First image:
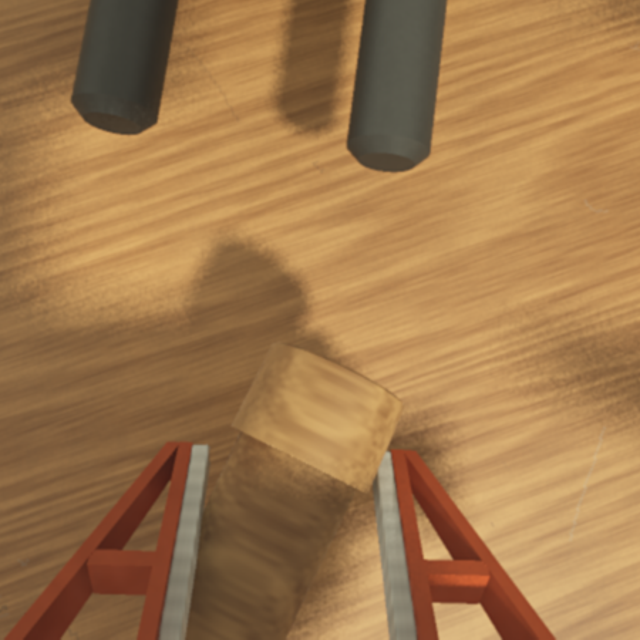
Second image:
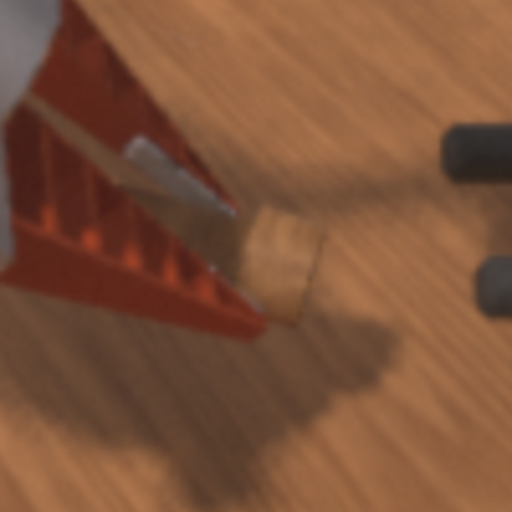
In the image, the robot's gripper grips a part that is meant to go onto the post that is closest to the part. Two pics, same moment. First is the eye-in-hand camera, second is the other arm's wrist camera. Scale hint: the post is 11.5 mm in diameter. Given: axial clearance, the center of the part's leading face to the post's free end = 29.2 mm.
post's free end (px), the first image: x=386, y=163
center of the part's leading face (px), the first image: x=337, y=374
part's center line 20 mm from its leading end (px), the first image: x=268, y=523
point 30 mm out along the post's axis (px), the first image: x=359, y=383
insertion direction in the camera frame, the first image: [0.13, -0.98, 0.14]
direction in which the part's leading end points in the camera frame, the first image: [0.43, -0.87, 0.25]
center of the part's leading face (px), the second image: x=311, y=277
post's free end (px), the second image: x=478, y=288
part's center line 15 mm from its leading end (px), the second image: x=229, y=252
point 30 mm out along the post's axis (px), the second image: x=308, y=291
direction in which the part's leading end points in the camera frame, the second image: [0.95, 0.29, -0.10]
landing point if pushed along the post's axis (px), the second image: x=475, y=275
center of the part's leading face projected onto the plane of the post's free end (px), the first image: x=364, y=159

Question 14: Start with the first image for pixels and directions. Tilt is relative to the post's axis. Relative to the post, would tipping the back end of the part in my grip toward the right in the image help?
Yes

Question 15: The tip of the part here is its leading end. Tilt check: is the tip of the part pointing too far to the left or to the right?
right

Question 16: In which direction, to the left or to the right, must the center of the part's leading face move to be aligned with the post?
right

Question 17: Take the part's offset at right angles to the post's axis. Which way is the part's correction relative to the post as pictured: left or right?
Right

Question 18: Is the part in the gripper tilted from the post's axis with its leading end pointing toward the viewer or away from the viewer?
away

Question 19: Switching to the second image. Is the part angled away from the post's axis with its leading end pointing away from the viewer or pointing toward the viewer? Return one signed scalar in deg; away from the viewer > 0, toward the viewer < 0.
-9
